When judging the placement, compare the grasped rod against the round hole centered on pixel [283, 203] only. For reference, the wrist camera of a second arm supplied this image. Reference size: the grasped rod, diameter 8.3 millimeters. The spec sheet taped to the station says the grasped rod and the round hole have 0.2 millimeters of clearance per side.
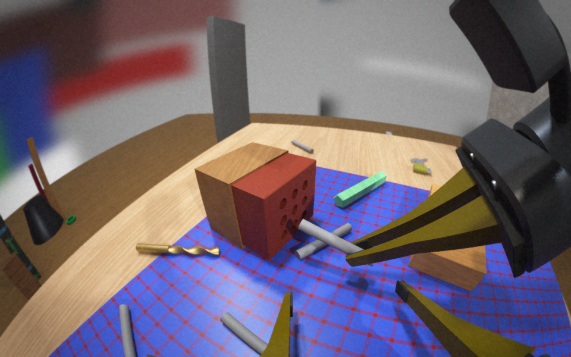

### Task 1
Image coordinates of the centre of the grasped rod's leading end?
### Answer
[300, 224]
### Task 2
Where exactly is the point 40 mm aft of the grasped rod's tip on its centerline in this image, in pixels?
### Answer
[350, 249]
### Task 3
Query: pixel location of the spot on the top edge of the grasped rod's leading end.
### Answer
[303, 218]
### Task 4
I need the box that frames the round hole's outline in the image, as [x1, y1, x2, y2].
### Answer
[279, 198, 286, 209]
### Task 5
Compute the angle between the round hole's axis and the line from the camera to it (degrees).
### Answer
61°
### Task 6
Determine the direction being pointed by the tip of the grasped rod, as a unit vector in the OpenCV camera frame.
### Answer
[-0.85, -0.42, 0.32]
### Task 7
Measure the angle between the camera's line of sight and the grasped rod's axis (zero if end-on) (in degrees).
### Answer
81°
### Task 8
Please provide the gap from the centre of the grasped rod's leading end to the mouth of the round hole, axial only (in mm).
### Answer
15.1 mm
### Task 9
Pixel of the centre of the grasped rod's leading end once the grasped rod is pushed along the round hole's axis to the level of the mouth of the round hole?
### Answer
[283, 216]
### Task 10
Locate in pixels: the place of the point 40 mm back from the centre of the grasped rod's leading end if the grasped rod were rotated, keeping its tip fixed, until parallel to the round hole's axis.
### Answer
[352, 244]
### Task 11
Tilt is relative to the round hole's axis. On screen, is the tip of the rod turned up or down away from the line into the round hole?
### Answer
up
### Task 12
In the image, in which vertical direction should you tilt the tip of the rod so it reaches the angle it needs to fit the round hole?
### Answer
Down
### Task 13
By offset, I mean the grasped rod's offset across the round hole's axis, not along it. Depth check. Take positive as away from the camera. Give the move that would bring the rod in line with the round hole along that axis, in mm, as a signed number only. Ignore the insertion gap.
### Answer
-8.8
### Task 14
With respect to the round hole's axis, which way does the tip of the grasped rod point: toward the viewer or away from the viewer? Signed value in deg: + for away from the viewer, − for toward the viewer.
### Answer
-13
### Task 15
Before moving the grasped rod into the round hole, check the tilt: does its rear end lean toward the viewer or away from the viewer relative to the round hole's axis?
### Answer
Away
